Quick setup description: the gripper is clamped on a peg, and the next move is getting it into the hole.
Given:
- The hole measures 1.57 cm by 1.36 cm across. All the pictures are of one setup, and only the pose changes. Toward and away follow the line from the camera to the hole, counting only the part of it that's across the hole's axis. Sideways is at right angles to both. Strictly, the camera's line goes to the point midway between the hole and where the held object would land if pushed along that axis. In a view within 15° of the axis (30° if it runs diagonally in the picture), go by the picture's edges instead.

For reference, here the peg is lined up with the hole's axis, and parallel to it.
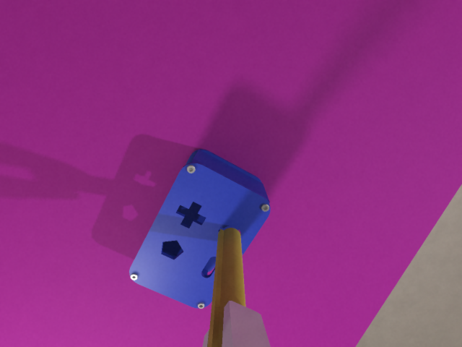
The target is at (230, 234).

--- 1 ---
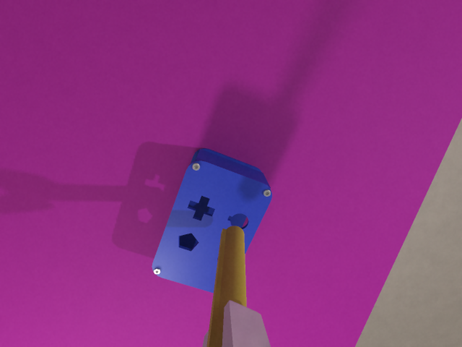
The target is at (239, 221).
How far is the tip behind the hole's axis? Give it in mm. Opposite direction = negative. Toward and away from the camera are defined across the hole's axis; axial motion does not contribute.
-1.8
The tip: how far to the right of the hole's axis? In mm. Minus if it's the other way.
-4.5
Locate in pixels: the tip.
(234, 234)
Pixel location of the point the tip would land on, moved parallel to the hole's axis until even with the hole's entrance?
(233, 220)
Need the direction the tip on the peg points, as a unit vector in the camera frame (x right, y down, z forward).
[0.03, -0.32, 0.95]

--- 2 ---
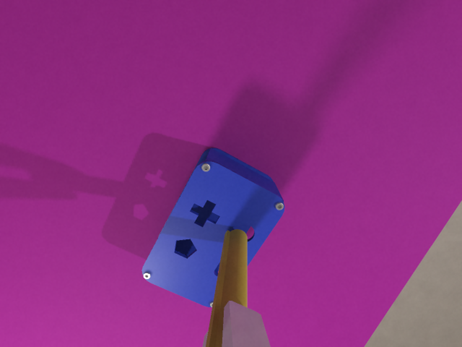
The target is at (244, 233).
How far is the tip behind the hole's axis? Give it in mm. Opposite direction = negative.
1.8
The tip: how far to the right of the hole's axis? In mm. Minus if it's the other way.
-5.0
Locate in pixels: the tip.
(237, 237)
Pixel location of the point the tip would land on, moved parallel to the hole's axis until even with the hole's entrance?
(237, 236)
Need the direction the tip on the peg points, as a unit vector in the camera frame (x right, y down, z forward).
[0.07, -0.28, 0.96]

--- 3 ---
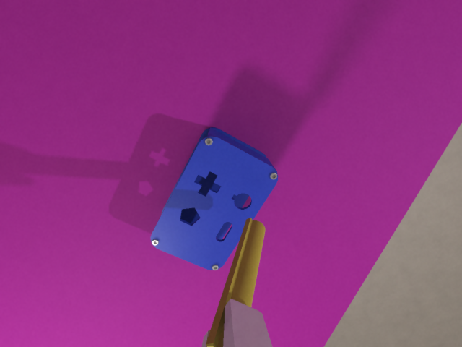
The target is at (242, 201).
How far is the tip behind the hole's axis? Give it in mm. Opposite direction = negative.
6.2
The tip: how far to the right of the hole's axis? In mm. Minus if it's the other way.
4.0
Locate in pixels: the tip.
(255, 228)
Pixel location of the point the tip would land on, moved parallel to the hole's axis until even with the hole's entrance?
(249, 207)
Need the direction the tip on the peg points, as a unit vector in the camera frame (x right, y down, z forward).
[0.23, -0.38, 0.90]

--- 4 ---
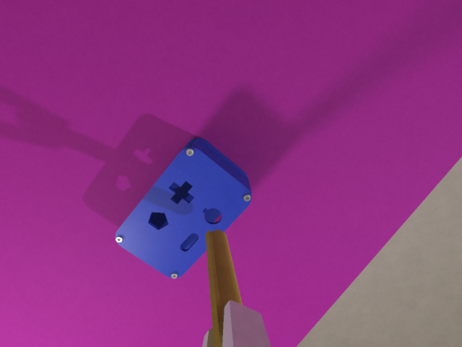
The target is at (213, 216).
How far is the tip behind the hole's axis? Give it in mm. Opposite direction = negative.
2.1
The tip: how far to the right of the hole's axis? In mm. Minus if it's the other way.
4.7
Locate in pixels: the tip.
(217, 238)
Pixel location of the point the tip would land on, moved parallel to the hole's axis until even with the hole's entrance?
(218, 219)
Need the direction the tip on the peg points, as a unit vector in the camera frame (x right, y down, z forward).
[-0.14, -0.29, 0.95]

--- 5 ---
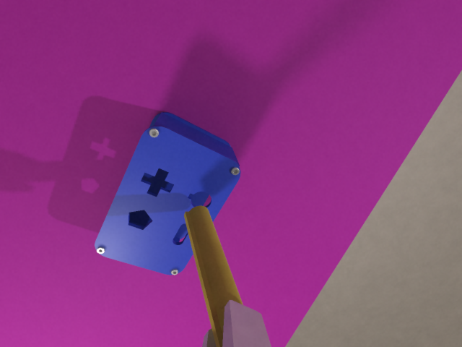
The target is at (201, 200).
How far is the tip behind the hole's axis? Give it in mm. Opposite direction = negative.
2.1
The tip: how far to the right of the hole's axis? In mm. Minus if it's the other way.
-2.3
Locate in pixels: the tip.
(198, 213)
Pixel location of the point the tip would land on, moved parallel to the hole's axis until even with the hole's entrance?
(197, 203)
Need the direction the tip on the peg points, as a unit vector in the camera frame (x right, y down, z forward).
[-0.32, -0.56, 0.77]

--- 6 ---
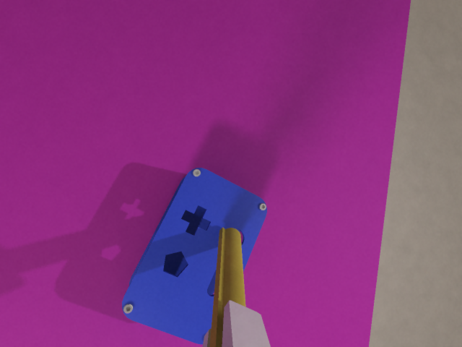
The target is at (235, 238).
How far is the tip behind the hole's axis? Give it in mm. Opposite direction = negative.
-5.0
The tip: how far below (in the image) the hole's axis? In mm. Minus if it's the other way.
-0.4
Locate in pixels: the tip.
(230, 236)
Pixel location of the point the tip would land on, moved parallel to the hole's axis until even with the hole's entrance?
(228, 235)
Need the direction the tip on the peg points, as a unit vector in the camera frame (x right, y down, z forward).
[0.00, -0.30, 0.95]

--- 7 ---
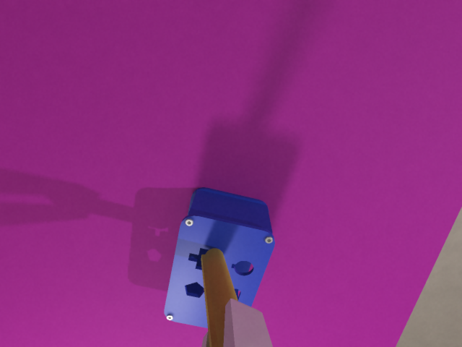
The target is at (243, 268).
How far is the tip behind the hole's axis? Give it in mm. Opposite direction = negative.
-10.8
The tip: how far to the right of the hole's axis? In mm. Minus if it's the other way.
-21.0
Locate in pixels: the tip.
(214, 257)
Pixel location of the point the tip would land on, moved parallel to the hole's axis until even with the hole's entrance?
(214, 254)
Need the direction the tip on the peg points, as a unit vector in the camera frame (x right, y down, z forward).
[-0.16, -0.10, 0.98]
